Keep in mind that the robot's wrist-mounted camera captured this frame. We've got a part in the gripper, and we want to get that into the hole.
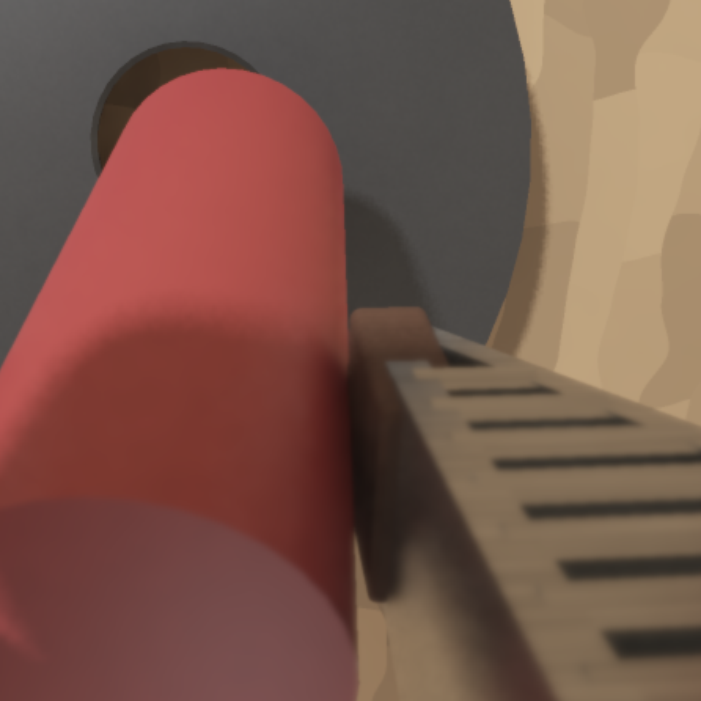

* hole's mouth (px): (190,148)
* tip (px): (228,187)
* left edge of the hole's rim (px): (97,149)
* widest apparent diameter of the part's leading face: 231 px
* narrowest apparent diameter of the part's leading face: 218 px
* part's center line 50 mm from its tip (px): (177,422)
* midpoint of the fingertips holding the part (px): (167,401)
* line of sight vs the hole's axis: 9 degrees
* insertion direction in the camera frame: [-0.08, -0.44, 0.89]
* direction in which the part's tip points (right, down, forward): [0.03, -0.60, 0.80]
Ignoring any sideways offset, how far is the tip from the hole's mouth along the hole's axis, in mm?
Can't tell exactly when looking along the axis: roughly 26 to 43 mm. A side view would help.
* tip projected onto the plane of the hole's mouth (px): (224,145)
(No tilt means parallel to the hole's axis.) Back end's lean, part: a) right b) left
b
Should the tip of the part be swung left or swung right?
It should be swung left.
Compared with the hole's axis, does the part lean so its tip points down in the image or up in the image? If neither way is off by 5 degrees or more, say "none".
up
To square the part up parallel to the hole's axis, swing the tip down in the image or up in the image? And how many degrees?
down, 10 degrees
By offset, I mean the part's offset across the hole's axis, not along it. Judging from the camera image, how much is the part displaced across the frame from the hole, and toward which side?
5.1 mm toward the right
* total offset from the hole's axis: 5.1 mm
